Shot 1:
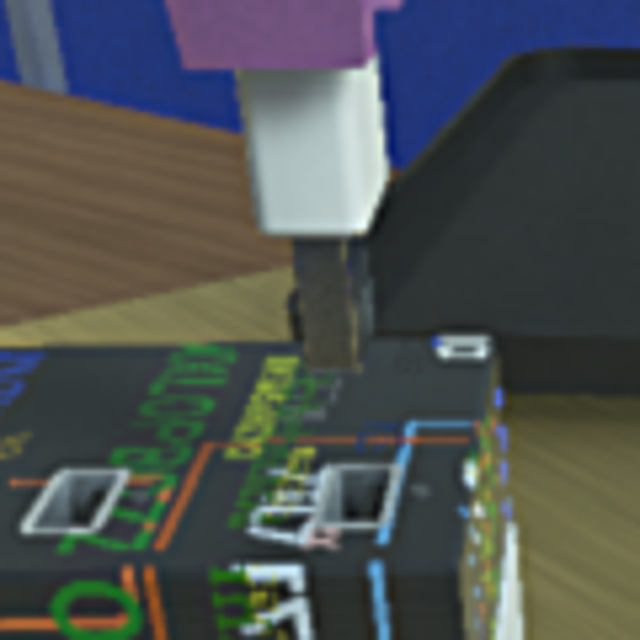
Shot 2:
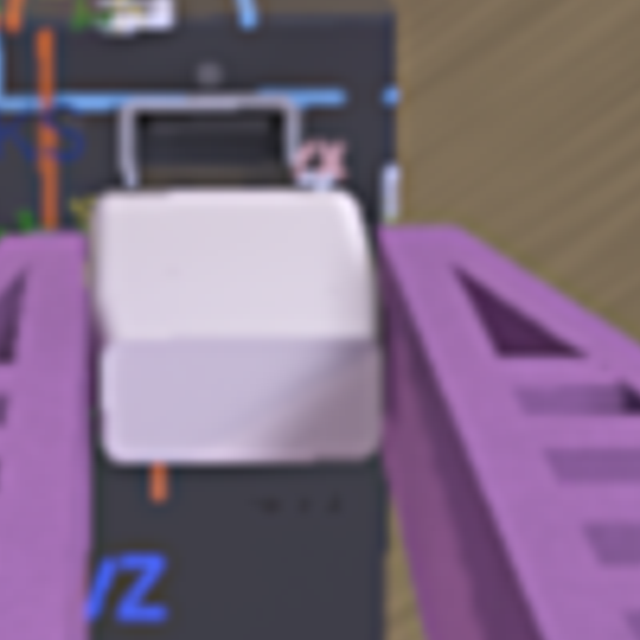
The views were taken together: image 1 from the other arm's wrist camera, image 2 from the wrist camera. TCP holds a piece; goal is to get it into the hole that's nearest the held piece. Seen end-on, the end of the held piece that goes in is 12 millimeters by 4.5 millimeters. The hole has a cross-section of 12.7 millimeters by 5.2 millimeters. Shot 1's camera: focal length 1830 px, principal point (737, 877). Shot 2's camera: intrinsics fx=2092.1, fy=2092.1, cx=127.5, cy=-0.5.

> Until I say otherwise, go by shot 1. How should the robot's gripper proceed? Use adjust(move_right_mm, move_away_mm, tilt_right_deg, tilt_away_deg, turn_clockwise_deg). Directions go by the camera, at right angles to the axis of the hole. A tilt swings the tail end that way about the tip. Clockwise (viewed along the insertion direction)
adjust(-0.1, -0.1, -1, 0, 0)
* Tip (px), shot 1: (341, 349)
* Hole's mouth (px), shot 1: (358, 495)
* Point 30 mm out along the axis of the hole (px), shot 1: (315, 150)
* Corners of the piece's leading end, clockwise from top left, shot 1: (324, 327), (375, 327), (359, 373), (305, 373)
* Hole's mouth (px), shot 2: (209, 137)
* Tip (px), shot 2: (215, 192)
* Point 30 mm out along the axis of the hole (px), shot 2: (227, 277)
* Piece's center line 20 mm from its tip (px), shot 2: (228, 293)
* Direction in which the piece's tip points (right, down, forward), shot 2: [0.00, -0.24, 0.97]
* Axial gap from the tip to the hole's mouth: 13.4 mm
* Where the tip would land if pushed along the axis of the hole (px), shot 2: (208, 136)
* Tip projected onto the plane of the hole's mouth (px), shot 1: (359, 494)
